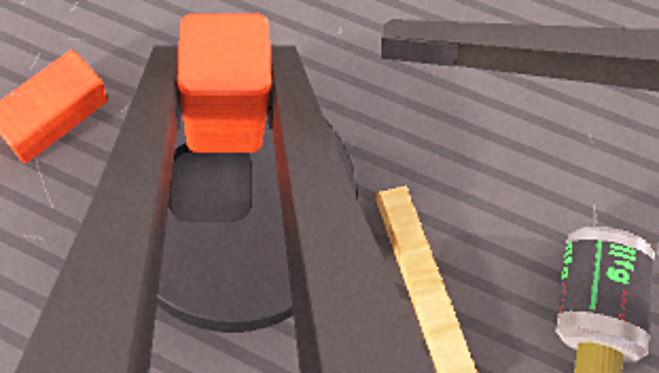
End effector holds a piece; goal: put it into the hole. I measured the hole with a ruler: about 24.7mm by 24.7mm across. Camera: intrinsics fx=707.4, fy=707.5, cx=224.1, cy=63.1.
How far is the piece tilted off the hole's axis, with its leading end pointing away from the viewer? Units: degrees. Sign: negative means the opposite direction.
2
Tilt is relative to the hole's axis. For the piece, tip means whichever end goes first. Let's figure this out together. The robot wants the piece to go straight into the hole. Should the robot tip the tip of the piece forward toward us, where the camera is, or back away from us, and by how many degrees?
Forward toward us, 2 degrees.
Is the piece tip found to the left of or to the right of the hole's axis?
right
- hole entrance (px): (210, 181)
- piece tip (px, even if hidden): (224, 117)
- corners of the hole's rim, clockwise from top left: (170, 142), (251, 142), (252, 222), (167, 222)
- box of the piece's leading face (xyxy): [190, 86, 259, 150]
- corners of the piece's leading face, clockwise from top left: (191, 86), (257, 86), (259, 150), (190, 150)
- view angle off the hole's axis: 18°
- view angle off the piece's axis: 21°
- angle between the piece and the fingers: 50°
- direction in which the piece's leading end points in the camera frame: [0.00, 0.43, 0.90]
